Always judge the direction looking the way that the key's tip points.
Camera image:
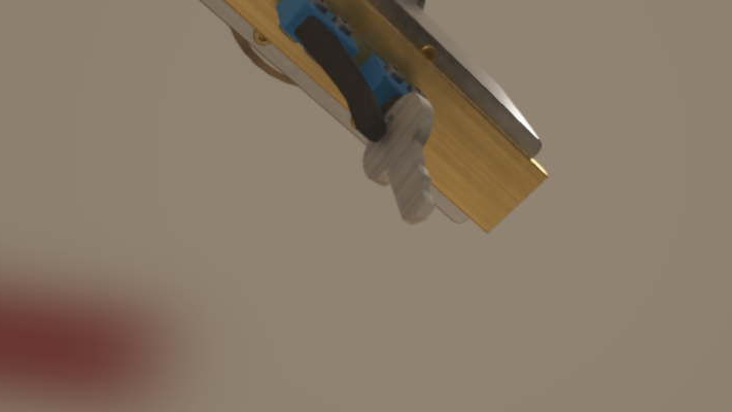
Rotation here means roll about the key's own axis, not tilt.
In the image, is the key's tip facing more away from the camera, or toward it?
toward

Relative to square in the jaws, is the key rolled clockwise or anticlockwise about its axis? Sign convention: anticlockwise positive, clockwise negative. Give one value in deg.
-9
